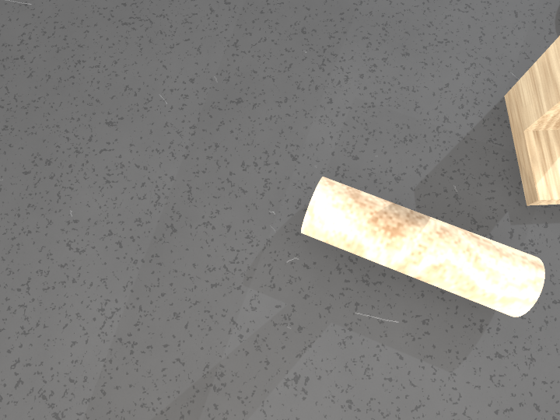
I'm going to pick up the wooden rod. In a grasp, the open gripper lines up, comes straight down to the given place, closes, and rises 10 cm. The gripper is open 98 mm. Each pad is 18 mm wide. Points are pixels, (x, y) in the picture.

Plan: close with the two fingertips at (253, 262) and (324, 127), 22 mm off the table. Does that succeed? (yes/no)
no
